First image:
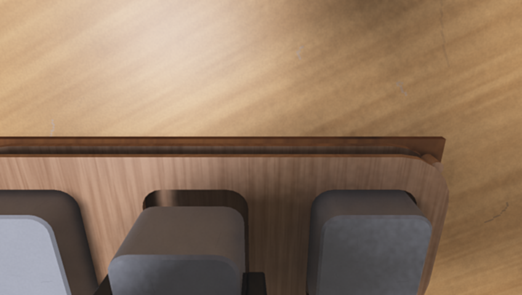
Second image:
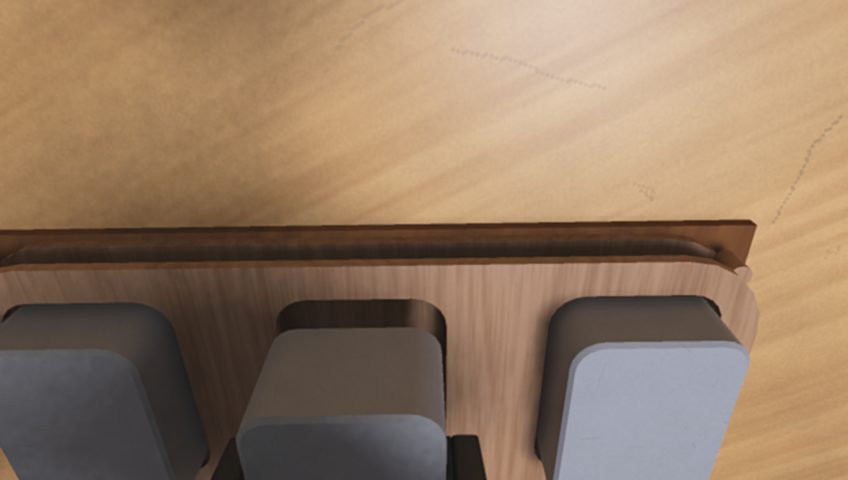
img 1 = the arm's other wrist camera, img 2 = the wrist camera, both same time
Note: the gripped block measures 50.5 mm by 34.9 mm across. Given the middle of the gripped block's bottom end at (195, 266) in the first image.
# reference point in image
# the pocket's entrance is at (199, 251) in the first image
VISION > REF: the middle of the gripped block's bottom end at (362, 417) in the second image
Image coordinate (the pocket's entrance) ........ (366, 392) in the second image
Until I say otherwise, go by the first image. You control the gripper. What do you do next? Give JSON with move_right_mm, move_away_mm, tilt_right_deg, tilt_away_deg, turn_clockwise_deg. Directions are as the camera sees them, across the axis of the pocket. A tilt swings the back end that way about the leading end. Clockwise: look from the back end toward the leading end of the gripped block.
{"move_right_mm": -0.2, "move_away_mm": -0.1, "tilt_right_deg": 0, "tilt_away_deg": 0, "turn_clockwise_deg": 0}
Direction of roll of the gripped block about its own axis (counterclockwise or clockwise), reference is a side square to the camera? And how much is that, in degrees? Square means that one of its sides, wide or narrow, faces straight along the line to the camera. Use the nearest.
counterclockwise, 16°
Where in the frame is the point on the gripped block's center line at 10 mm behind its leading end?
(190, 288)
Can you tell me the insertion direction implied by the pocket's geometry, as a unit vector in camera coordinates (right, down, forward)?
[0.00, -0.37, 0.93]
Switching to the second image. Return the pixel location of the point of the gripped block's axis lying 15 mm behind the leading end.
(355, 475)
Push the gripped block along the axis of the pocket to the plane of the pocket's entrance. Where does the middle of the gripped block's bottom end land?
(366, 392)
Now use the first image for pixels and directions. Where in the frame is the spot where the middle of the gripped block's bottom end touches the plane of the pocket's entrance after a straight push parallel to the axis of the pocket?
(199, 251)
